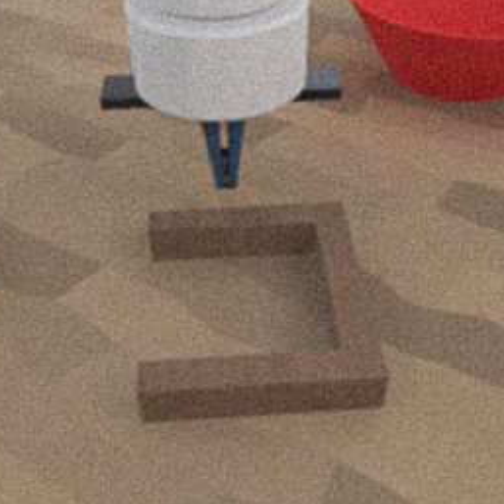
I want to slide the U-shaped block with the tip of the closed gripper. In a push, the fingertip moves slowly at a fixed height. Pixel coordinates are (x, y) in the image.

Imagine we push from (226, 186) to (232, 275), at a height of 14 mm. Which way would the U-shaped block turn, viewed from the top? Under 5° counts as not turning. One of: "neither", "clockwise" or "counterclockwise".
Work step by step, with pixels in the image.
In the image, it goes mostly down.
The center of mass is at (280, 297). Projected to the push's height, it's at (280, 291).
The push's line passes left of the center of mass.
Pushing down, left of the center of mass, turns it counterclockwise.
Answer: counterclockwise
